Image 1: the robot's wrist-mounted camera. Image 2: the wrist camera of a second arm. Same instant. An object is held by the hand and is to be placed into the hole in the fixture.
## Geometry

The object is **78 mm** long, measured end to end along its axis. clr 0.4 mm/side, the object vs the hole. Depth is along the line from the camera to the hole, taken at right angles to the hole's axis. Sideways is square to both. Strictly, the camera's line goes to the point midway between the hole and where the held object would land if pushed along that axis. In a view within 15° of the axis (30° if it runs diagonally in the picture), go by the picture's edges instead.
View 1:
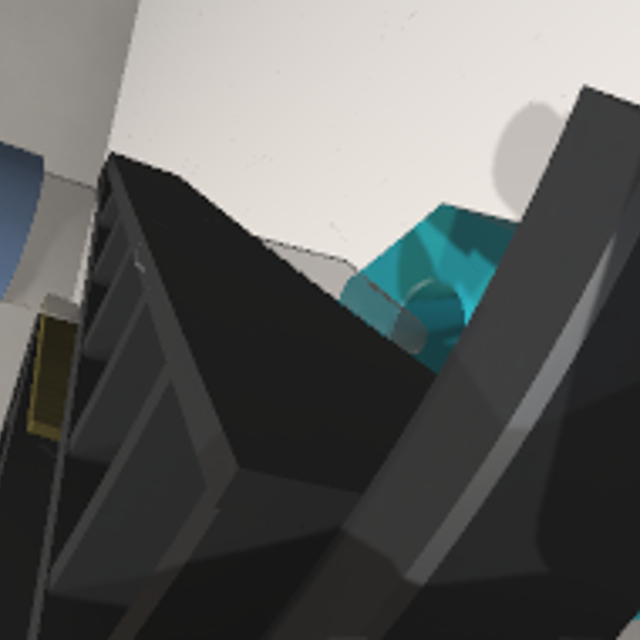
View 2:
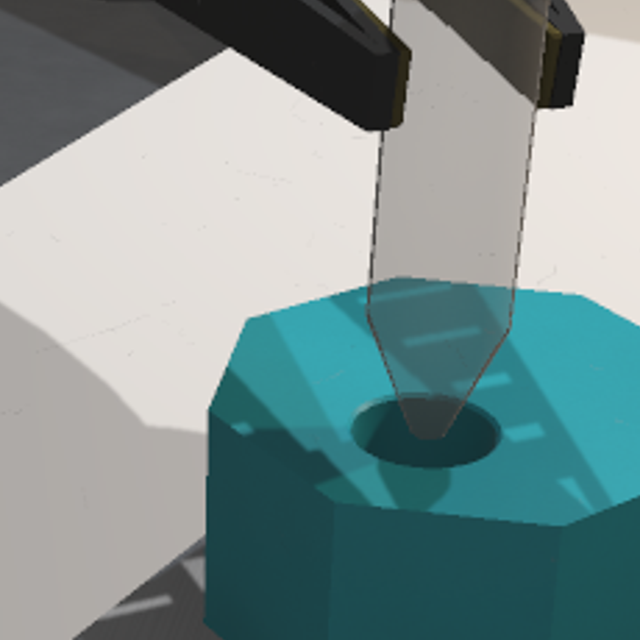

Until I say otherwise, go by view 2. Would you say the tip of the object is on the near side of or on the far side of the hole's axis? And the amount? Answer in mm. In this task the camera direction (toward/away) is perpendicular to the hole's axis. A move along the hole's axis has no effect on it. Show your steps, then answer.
View 2: tip at (427, 430), hole at (424, 429)
View 1: tip at (418, 338), hole at (421, 341)
Let g be the gap along the axis, d the offset away from view 2's camera, and s the offset to the right in view 2
s ≈ 0.5 mm
In view 2 it looks -0.2 mm out along the axis: 0.88 g + 0.48 d = -0.2
In view 1 it looks -0.5 mm across the axis (down is positive): 0.82 d + 0.57 s = -0.5
Solving: g = 0.3 mm, d = -1.0 mm
=> near side, 1.0 mm

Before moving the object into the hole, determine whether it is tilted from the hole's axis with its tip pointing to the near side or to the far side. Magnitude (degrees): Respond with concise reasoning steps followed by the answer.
If it were straight, the object would be seen about 61° from end-on
It's seen about 59° from end-on
Its back end leans 61 - 59 = 2° to the near side, so its tip points to the far side
=> far side, 2°

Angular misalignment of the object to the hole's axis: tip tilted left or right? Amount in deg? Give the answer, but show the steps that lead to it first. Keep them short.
Tip at (427, 430)
50 mm back along its center line: (460, 97)
If it were straight, that would be at (452, 92)
The difference has a component of 8.6 px right
At about 7.75 px/mm, that's 8.6 / 7.75 = 1.1 mm
Its back end leans asin(1.1 / 50) = 1° that way, so its tip points left
=> left, 1°

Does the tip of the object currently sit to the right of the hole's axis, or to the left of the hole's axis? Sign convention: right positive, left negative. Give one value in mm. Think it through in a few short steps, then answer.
Tip at (427, 430), hole at (424, 429)
Gap along the axis ≈ 0.2 mm
Pushed straight in, it lands at (427, 432)
Its miss has a component of 3.2 px right
Scale that way ≈ 7.14 px/mm
Offset = 3.2 / 7.14 = 0.4 mm
=> 0.4
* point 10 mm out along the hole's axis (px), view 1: (371, 332)
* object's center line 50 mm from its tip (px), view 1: (132, 269)
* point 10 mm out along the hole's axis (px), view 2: (429, 365)
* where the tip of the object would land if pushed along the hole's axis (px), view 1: (419, 338)
